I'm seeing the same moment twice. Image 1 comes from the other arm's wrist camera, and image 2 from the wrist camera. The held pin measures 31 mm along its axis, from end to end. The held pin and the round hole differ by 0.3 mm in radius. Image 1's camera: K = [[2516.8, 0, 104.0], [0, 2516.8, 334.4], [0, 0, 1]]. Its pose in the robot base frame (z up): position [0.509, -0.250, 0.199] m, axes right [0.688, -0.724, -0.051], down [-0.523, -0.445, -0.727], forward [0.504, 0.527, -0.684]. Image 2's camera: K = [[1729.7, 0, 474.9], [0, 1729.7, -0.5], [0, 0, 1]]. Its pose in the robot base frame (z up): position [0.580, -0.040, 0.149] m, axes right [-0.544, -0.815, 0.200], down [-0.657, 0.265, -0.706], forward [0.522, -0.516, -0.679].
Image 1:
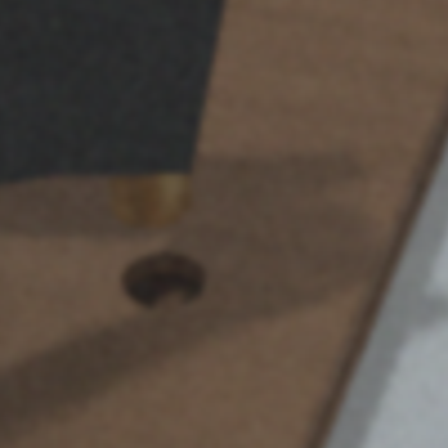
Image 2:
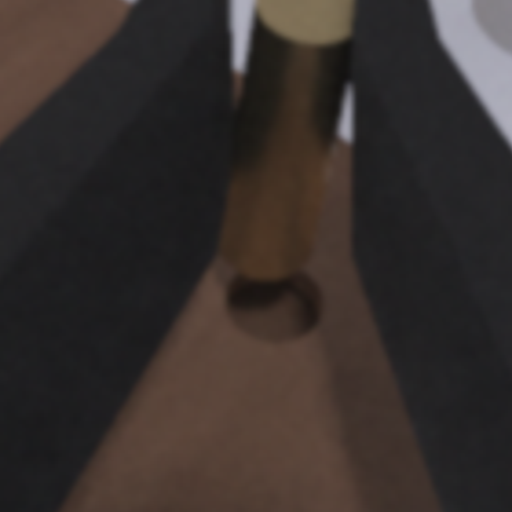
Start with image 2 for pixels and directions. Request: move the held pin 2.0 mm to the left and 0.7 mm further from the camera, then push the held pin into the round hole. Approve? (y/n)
No. That move goes the wrong way. Move the held pin 2.0 mm to the right and 0.7 mm further from the camera. Then push it straight in.
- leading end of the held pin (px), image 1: (150, 201)
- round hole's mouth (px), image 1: (163, 280)
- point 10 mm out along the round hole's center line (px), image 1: (160, 212)
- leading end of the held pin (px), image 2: (265, 240)
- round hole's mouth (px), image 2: (274, 301)
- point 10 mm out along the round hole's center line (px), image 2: (287, 238)
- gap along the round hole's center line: 10.1 mm
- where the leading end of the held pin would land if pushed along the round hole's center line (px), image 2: (253, 303)
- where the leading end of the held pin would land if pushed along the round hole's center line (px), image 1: (154, 269)
